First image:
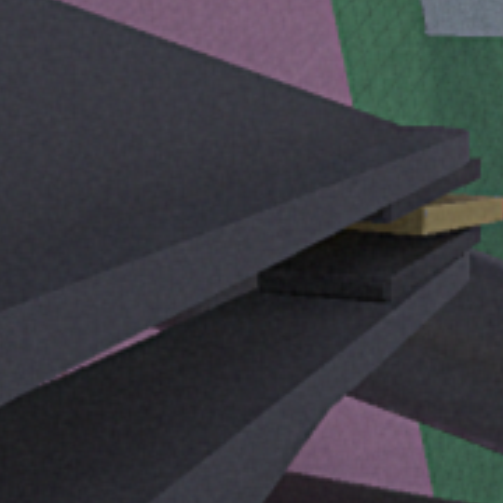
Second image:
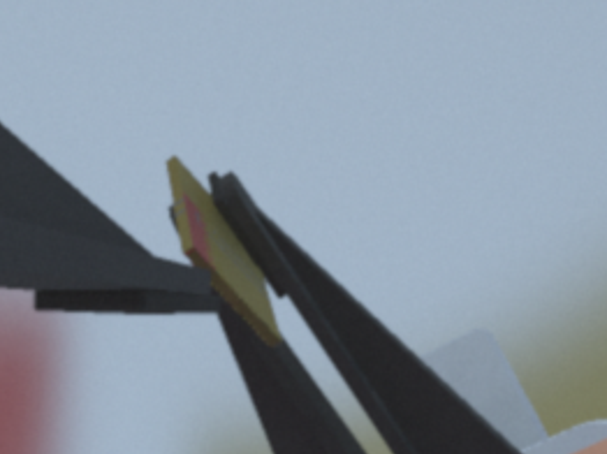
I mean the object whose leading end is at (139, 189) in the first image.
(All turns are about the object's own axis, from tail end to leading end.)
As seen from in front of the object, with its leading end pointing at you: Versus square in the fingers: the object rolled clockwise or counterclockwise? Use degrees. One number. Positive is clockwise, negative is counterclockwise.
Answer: -7
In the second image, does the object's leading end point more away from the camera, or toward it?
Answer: toward
